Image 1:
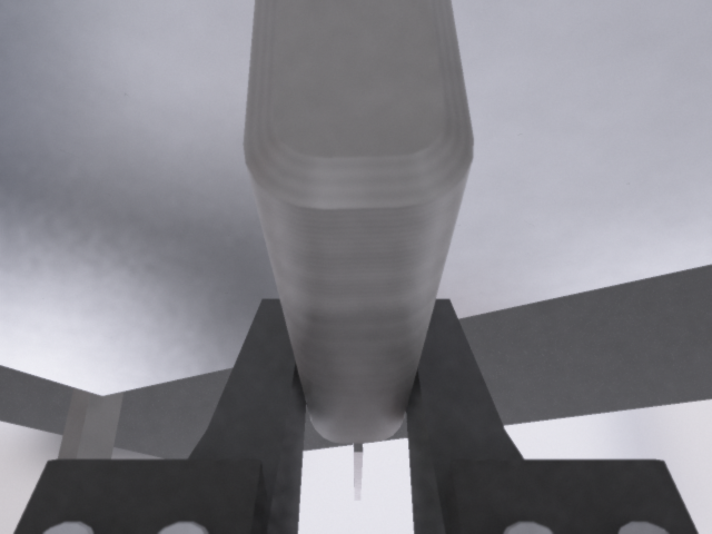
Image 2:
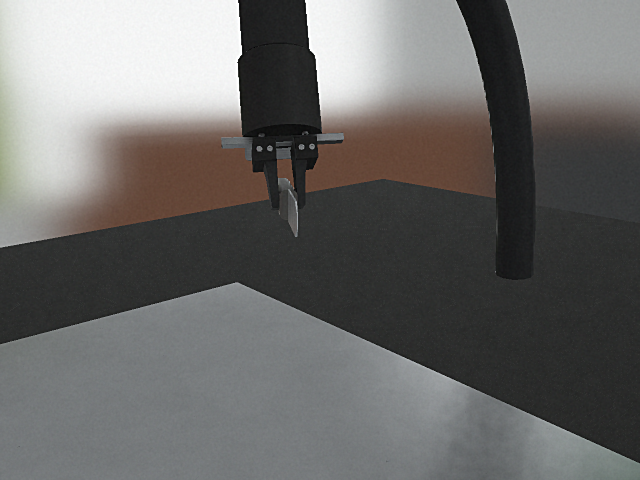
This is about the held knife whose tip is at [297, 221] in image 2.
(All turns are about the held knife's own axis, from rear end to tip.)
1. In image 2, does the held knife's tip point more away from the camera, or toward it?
toward

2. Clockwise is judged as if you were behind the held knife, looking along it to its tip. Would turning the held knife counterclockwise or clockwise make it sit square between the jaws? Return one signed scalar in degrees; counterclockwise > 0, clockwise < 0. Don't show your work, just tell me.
-2

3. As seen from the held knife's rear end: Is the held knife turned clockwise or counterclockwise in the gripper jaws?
counterclockwise
